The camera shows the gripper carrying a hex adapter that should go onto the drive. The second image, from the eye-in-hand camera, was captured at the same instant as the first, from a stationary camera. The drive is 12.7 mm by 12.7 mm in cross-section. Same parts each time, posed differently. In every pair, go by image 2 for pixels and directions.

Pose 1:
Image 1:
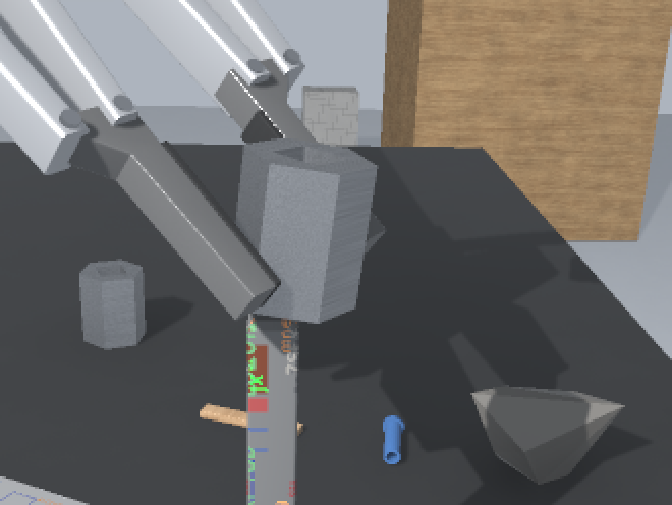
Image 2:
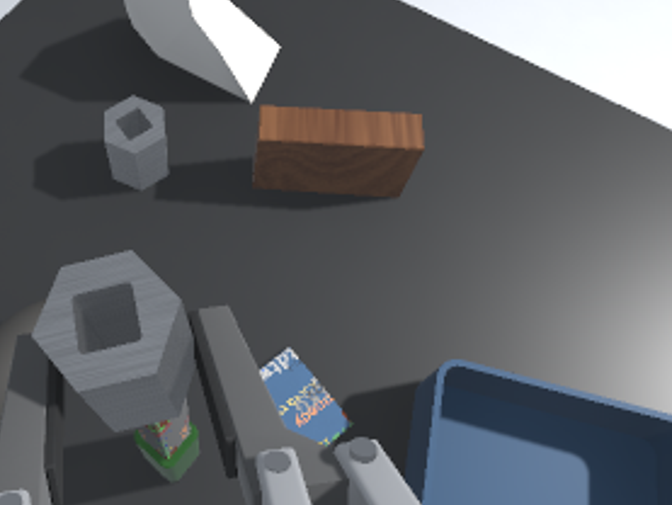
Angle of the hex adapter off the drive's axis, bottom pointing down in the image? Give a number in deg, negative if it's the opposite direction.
+3

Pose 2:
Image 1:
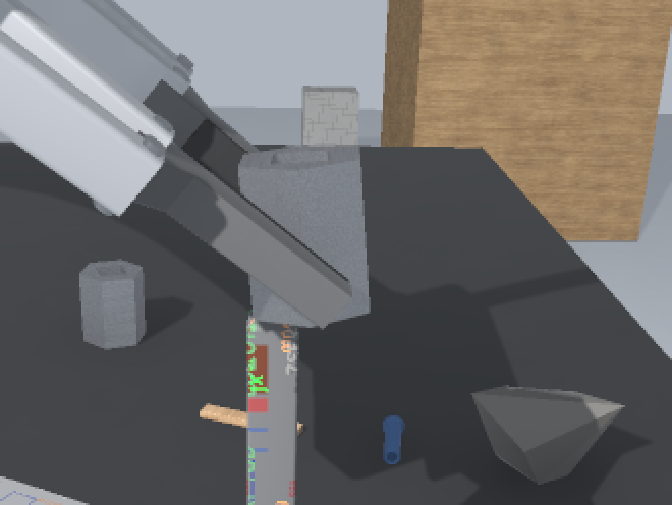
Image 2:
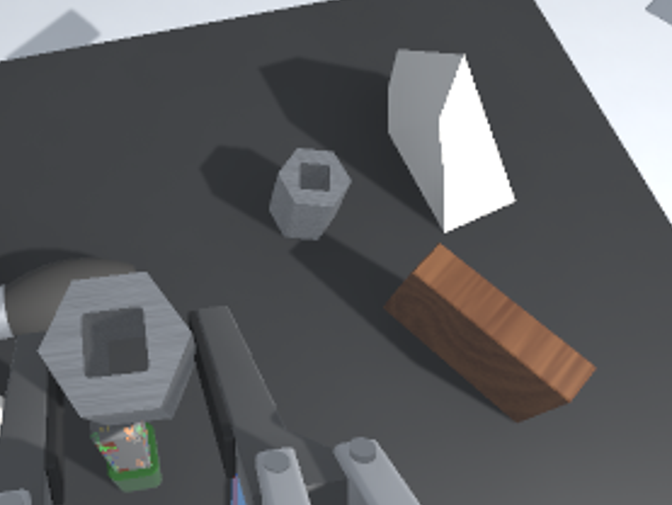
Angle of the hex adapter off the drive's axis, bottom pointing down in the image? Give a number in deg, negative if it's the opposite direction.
-6
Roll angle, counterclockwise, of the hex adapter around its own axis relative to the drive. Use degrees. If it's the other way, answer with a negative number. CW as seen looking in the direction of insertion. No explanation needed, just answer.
-3
